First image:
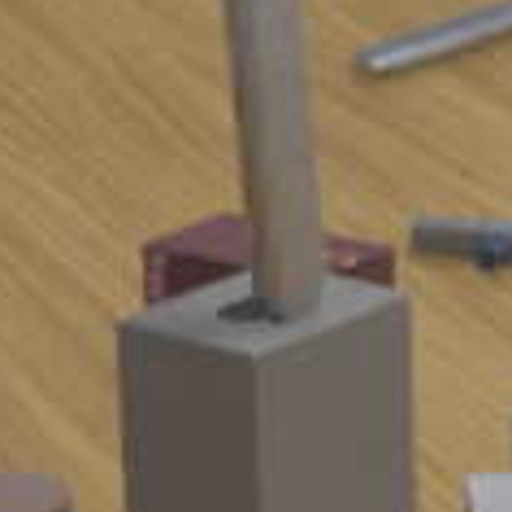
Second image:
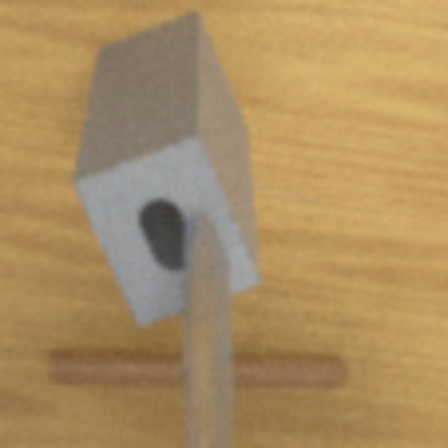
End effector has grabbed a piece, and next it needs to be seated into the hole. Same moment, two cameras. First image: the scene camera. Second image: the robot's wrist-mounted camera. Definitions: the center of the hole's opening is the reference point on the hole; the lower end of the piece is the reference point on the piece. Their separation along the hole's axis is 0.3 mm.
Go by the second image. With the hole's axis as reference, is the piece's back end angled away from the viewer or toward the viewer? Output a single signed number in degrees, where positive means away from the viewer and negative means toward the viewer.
4.0

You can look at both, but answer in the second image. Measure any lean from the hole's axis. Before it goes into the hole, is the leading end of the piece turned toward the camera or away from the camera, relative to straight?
toward

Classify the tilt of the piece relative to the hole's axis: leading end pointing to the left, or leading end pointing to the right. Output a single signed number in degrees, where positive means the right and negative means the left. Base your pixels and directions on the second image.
0.0

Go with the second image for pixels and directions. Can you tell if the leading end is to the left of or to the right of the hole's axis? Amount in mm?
right, 6 mm

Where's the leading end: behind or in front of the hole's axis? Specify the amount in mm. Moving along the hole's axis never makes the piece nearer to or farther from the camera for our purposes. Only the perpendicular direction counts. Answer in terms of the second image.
in front, 1 mm

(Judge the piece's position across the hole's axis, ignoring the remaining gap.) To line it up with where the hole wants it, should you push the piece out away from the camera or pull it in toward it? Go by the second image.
Push out
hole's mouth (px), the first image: (263, 305)
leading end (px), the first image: (293, 315)
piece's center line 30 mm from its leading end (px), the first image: (265, 35)
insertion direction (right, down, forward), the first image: [0.07, 0.94, 0.32]
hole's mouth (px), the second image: (167, 235)
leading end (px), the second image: (206, 231)
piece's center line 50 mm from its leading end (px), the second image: (208, 437)
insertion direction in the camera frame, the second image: [-0.01, -0.34, 0.94]
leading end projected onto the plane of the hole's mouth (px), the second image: (206, 230)
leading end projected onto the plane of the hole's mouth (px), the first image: (293, 318)
